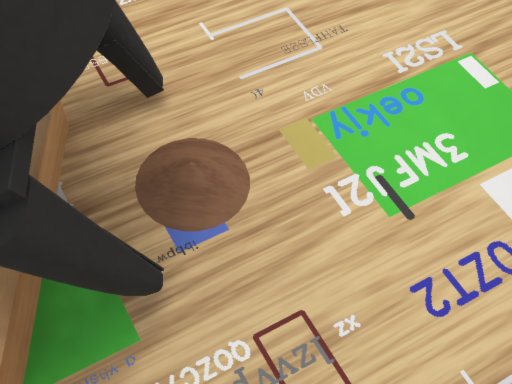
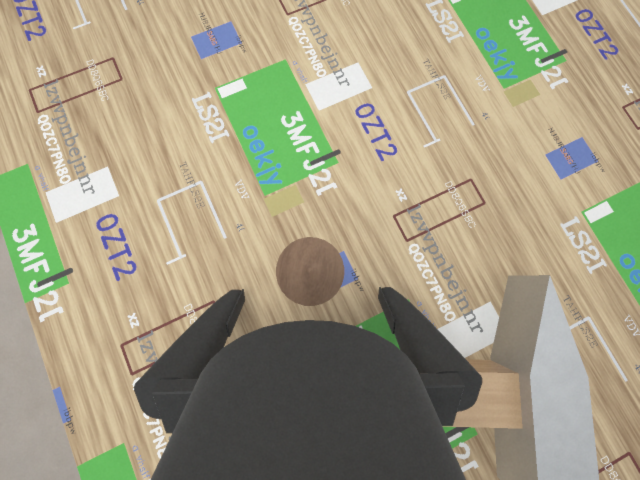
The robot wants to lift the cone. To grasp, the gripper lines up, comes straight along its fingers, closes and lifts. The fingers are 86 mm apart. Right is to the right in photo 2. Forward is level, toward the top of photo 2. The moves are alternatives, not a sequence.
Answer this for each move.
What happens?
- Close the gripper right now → The fingers miss it, and close on air.
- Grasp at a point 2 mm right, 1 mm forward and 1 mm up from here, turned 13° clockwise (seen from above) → The fingers miss it, and close on air.
